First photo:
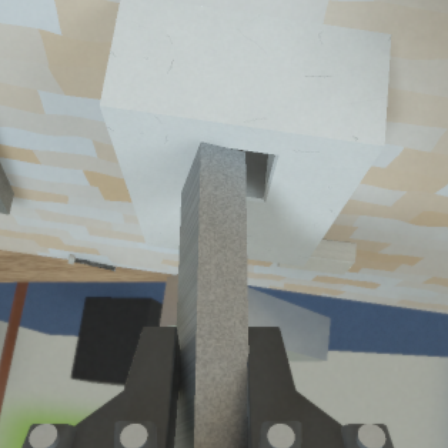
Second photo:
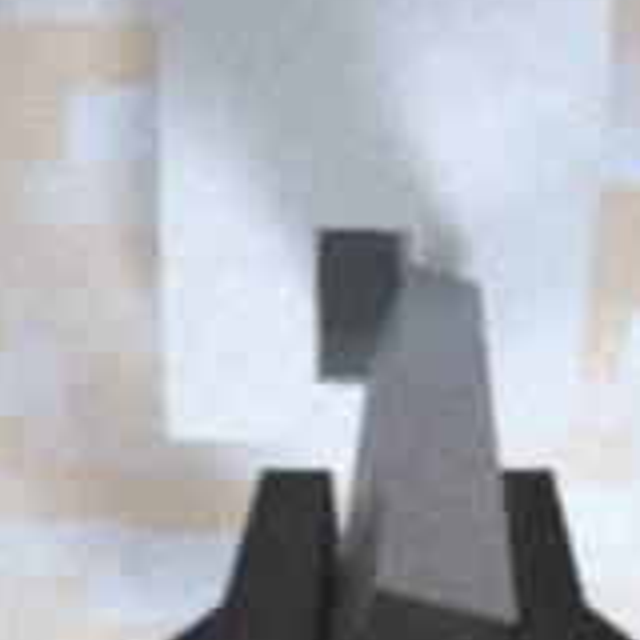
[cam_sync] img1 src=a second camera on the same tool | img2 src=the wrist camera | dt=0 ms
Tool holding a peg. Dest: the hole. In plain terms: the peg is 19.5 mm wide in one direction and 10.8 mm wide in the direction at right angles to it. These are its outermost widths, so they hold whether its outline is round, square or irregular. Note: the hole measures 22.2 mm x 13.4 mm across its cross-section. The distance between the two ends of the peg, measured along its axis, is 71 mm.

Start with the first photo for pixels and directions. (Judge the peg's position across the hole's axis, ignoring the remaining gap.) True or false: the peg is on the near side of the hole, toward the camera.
True

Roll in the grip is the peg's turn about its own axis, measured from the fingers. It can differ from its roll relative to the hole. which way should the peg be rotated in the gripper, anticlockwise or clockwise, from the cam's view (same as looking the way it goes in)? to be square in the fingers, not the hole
anticlockwise

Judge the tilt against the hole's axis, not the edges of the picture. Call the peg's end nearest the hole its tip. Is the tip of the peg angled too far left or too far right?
Too far left

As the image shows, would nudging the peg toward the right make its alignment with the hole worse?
No

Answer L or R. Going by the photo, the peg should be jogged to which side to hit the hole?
R

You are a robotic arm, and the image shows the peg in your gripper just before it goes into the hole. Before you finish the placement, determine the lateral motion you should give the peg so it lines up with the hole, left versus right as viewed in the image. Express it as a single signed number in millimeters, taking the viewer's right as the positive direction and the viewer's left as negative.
+8.1 mm

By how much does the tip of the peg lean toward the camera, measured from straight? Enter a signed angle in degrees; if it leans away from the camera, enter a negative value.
-7.7°

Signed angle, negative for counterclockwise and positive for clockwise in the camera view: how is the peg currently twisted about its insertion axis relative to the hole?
15.0°

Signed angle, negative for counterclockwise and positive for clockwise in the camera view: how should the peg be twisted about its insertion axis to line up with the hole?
-15.0°
